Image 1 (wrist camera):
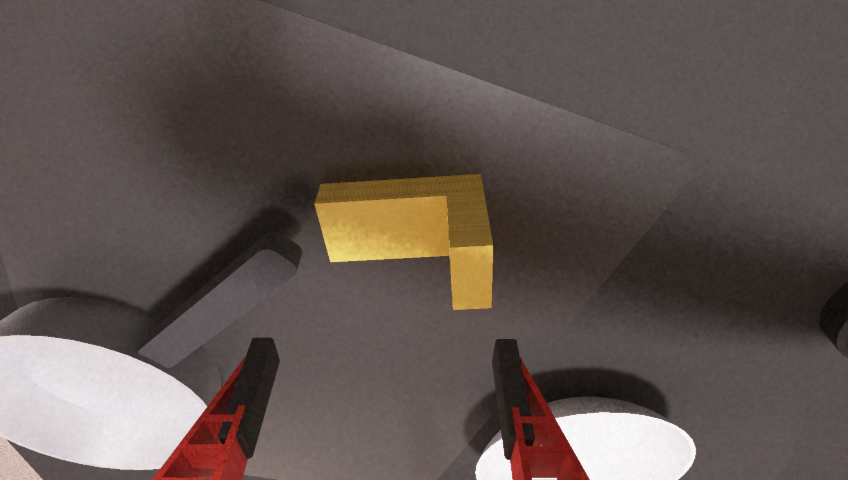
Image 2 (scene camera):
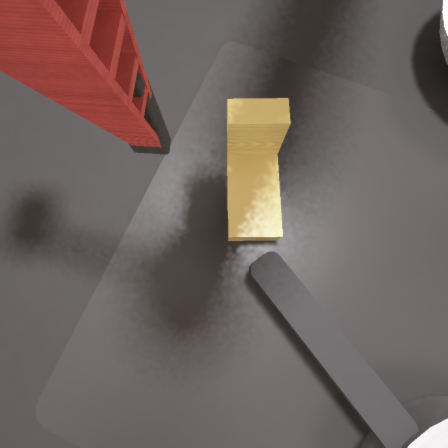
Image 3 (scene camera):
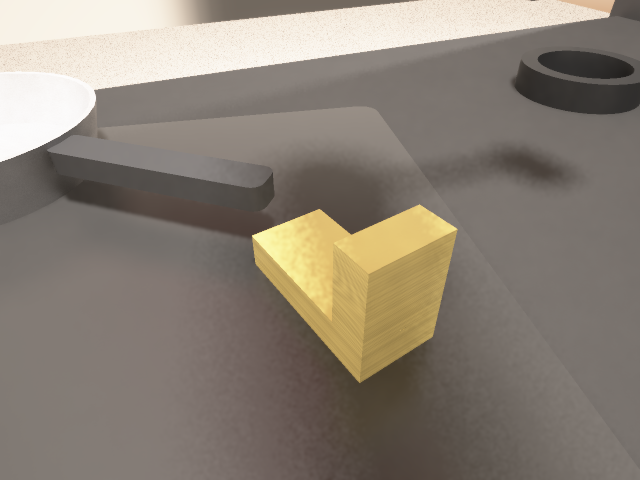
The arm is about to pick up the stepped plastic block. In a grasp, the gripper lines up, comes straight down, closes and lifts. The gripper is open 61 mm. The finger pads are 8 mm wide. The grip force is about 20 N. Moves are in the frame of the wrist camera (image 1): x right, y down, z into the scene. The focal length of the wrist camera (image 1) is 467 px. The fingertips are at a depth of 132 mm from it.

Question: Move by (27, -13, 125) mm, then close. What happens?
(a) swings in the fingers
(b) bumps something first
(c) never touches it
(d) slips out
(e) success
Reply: c

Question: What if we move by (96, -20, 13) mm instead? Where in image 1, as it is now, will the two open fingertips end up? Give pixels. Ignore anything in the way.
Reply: (600, 275) and (796, 276)

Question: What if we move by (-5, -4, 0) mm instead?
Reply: (260, 335) and (476, 337)
